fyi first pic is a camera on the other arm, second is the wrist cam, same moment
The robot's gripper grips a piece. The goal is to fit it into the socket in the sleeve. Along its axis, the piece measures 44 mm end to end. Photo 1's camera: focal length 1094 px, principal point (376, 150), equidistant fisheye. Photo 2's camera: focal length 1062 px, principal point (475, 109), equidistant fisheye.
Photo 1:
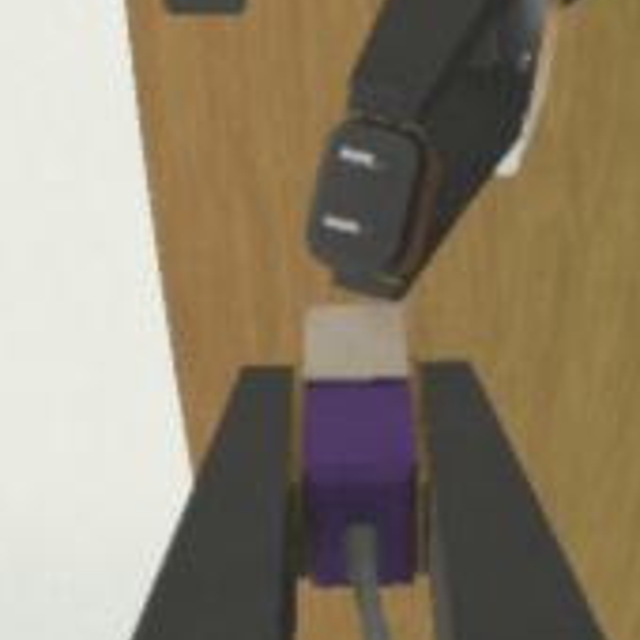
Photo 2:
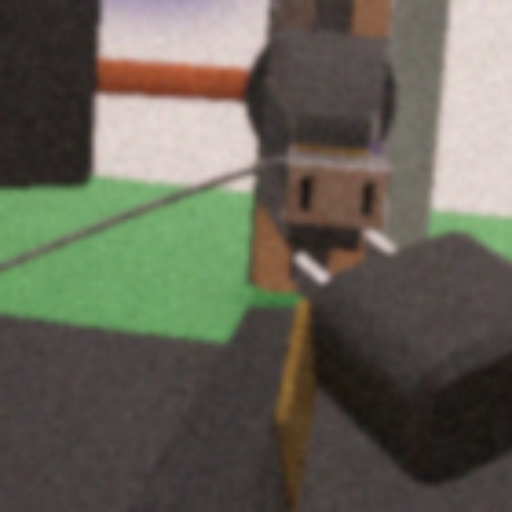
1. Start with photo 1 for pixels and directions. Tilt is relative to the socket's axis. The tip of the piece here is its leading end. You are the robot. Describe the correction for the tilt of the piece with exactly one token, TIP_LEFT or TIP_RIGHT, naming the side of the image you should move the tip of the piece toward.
TIP_RIGHT
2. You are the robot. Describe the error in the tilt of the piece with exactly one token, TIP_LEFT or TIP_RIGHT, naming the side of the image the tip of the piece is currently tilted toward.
TIP_LEFT
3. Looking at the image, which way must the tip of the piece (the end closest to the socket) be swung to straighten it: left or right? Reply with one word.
right
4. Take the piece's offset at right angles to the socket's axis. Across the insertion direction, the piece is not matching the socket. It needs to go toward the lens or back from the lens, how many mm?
Back from the lens, 2.0 mm.
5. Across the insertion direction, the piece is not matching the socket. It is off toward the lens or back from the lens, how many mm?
Toward the lens, 2.0 mm.
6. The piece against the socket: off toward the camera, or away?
toward the camera
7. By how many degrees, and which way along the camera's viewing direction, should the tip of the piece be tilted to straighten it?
32° away from the camera
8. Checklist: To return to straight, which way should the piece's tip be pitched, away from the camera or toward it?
The tip should be pitched 32° away from the camera.
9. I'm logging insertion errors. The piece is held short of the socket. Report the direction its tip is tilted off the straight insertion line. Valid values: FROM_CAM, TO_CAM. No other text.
TO_CAM
